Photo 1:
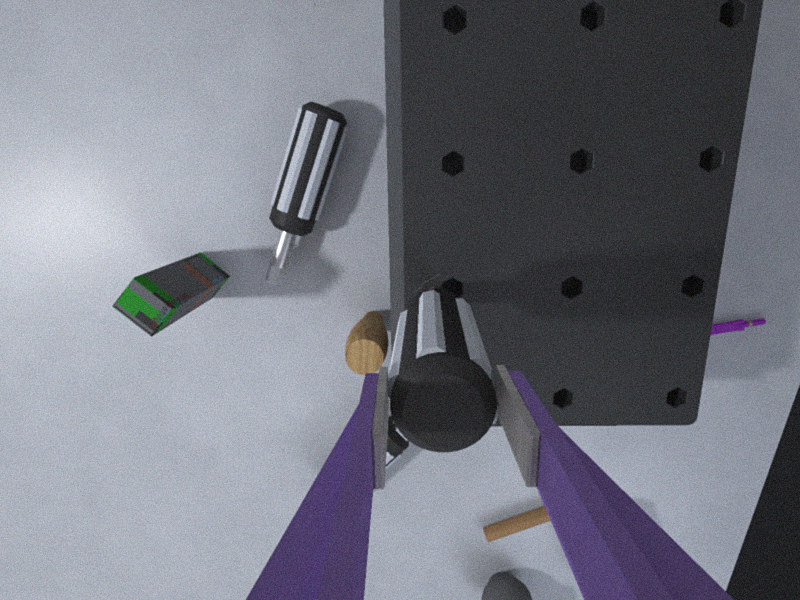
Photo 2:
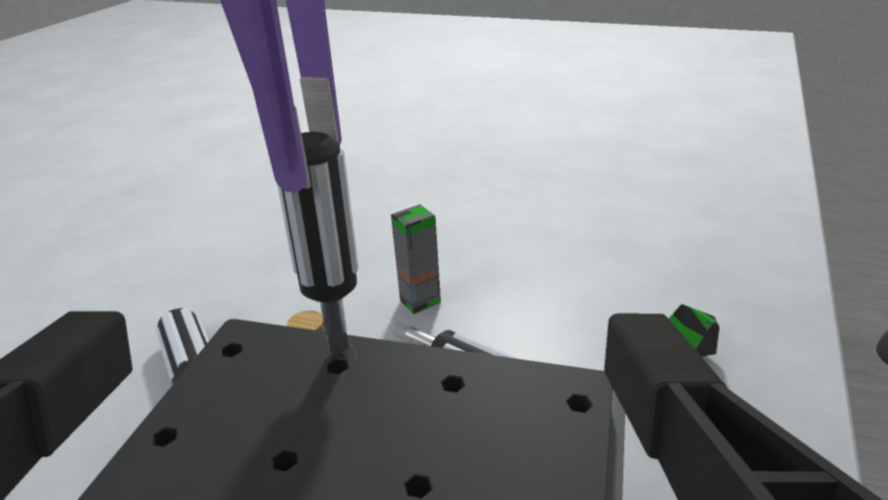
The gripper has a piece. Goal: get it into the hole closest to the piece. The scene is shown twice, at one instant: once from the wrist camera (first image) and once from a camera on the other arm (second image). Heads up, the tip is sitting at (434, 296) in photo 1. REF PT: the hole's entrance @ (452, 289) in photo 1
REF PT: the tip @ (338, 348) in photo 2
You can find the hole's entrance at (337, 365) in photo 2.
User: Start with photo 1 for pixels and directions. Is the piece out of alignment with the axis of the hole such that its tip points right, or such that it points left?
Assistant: Right

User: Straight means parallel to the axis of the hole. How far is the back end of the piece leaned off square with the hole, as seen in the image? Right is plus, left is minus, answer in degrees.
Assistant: -2°

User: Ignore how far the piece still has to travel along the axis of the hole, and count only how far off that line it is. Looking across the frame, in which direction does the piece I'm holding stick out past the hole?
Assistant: To the left.
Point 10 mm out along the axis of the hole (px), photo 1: (454, 295)
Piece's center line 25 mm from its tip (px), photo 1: (436, 314)
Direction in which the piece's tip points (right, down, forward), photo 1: [0.06, -0.25, 0.97]
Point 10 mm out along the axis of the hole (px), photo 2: (334, 348)
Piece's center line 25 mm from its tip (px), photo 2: (331, 300)
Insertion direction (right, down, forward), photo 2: [0.05, 0.83, 0.55]
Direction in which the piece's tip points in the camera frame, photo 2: [0.04, 0.86, 0.52]
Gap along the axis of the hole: 2.9 mm
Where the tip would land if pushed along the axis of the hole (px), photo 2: (339, 353)
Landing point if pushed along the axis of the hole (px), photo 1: (434, 294)
